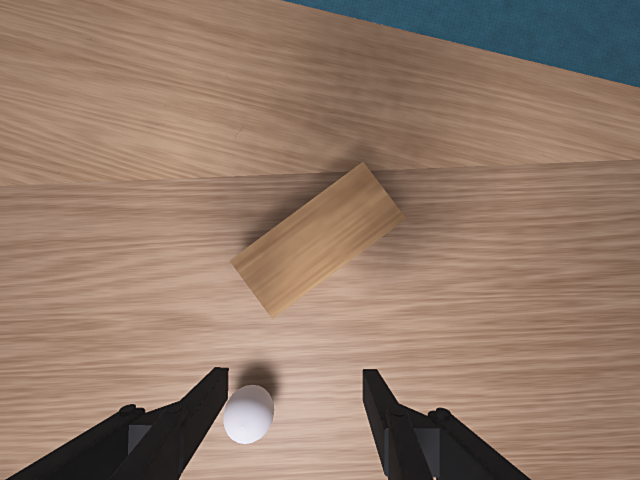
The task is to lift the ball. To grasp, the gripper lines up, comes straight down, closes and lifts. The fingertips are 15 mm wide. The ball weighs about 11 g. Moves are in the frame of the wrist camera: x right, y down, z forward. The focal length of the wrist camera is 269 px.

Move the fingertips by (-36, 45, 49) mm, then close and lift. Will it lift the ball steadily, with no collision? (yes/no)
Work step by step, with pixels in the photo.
Open fingertips: (198, 412) and (295, 413)
Their height above the table: 19 mm
Way in: clear.
The fingers overlap it by 14 mm from their tips.
Width at the pads: 31 mm
Once gripped, the pads press on it about 10° from head-on.
Weight: about 11 g
Center of mass: (249, 412), 1 mm horizontally from the middle of where it's gripped
The pads can hold that.
Answer: yes
